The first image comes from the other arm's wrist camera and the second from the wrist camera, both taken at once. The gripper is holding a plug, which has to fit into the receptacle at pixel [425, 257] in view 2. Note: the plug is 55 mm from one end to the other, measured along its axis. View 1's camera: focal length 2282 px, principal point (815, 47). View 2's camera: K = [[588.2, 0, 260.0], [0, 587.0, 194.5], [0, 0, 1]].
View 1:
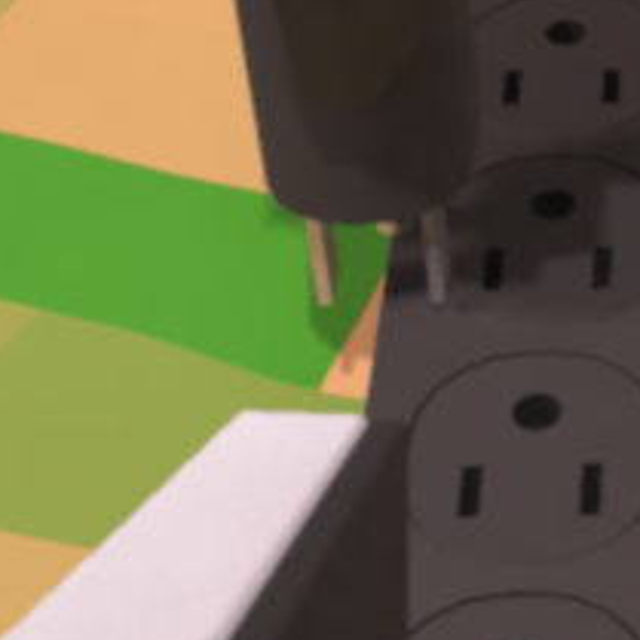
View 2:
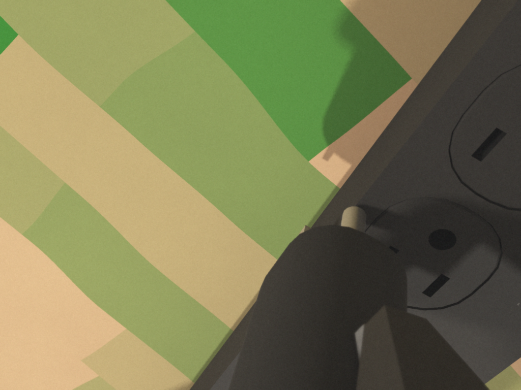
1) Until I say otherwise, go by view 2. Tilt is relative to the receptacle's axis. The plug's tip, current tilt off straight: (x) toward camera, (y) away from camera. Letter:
y
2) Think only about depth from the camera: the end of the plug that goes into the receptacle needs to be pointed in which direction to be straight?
Toward the camera
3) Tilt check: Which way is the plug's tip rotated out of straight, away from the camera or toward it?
The tip is rotated 2.1° away from the camera.
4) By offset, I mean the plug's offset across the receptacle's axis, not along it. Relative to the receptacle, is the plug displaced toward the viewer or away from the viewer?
Toward the viewer
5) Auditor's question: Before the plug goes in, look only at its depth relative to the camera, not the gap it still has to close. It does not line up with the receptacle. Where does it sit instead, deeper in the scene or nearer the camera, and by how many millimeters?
Nearer the camera, 5.0 mm
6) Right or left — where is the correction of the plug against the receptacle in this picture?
Right
